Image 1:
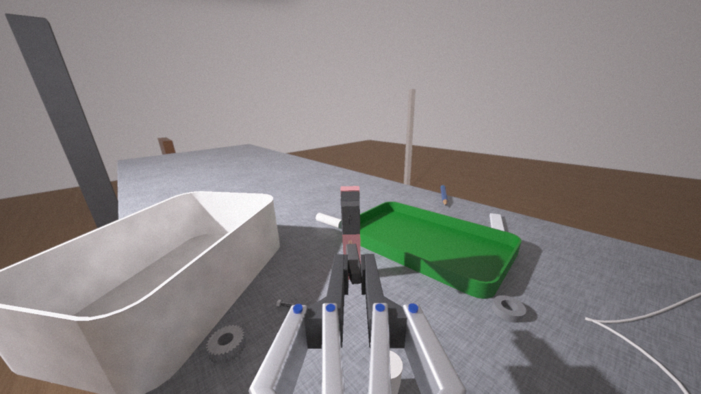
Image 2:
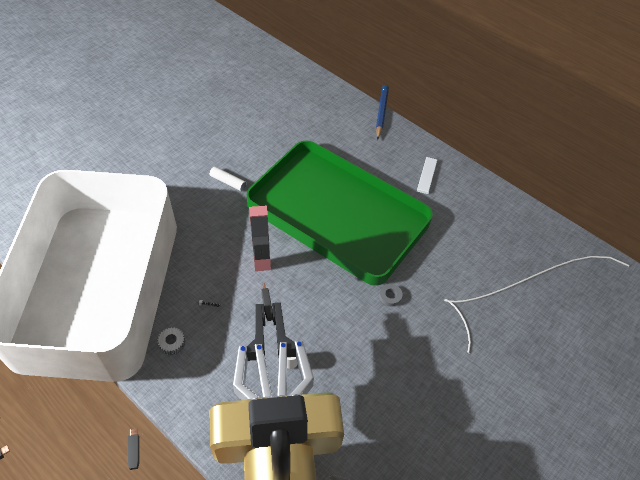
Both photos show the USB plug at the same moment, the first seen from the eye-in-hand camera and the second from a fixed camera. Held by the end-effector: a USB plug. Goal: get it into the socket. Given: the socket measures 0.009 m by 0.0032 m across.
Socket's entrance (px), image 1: (350, 220)
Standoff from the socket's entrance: 0.0401 m
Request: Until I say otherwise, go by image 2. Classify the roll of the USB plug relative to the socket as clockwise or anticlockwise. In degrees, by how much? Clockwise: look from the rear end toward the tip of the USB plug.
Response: Unclear from this view: somewhere between 5° clockwise and 23° anticlockwise. A closer look or another angle would help.
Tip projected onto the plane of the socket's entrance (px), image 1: (350, 221)
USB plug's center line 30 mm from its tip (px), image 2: (268, 310)
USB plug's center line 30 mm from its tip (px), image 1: (354, 269)
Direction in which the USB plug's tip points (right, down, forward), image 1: [-0.08, -0.36, 0.93]
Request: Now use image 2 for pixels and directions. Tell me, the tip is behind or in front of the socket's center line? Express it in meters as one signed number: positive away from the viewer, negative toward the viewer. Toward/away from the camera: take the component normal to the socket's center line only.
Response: +0.0012
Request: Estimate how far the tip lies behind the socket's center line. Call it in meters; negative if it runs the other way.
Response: +0.0012
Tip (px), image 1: (350, 244)
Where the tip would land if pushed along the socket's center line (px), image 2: (261, 252)
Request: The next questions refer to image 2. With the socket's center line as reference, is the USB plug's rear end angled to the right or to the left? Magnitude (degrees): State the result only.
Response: Right, 5°
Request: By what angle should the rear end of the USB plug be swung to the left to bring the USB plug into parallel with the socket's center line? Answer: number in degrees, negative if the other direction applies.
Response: +5
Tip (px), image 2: (263, 285)
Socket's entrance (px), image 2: (261, 252)
